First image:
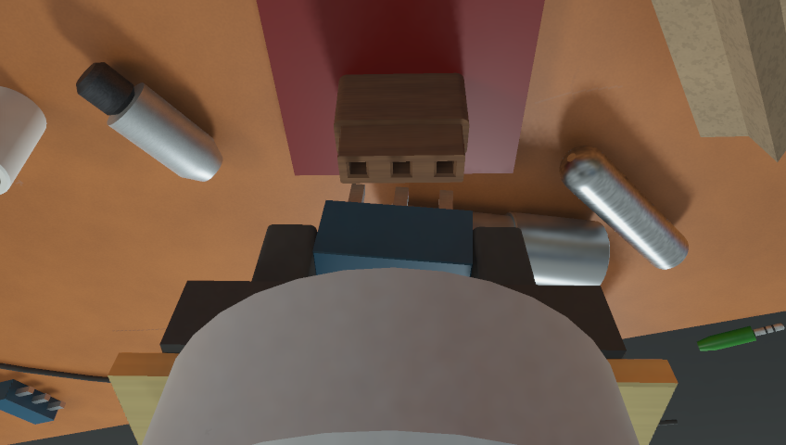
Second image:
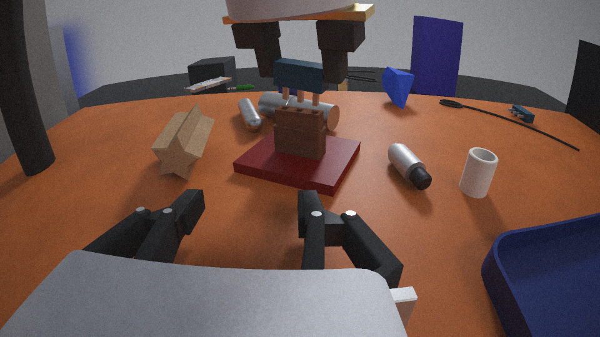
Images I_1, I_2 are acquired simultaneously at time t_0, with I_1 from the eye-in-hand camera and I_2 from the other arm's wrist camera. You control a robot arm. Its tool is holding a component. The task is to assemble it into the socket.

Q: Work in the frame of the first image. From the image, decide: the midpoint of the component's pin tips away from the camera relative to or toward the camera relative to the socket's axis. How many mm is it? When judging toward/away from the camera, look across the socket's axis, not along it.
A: Away, 3.4 mm

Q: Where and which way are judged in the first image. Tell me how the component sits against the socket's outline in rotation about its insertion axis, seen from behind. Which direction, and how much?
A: Clockwise, 2 degrees

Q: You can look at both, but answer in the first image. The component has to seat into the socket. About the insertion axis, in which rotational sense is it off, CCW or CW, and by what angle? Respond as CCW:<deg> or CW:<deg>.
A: CW:2

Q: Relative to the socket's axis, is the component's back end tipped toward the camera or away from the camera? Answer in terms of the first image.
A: Toward

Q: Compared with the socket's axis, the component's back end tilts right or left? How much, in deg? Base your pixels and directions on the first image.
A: Left, 5°

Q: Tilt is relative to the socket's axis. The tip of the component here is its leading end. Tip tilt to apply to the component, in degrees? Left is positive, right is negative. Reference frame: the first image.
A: +5°
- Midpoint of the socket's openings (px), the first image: [401, 169]
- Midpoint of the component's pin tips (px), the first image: [402, 192]
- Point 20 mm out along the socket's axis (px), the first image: [401, 225]
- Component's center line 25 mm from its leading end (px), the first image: [393, 261]
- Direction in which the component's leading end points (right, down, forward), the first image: [0.09, -0.71, 0.70]
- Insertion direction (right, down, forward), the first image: [0.01, -0.76, 0.65]
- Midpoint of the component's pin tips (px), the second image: [300, 101]
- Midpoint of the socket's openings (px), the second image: [298, 109]
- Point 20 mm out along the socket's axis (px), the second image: [297, 83]
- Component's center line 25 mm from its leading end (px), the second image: [301, 68]
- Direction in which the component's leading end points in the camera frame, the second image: [-0.01, 0.80, 0.60]
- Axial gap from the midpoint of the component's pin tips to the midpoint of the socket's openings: 5.2 mm
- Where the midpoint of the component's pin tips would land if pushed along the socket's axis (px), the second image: [300, 108]
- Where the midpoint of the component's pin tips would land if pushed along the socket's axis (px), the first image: [402, 178]

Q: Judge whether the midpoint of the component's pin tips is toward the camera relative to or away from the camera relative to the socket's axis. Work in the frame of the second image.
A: Away

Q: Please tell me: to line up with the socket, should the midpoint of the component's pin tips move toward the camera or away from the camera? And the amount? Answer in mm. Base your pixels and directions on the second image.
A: Toward, 3.2 mm
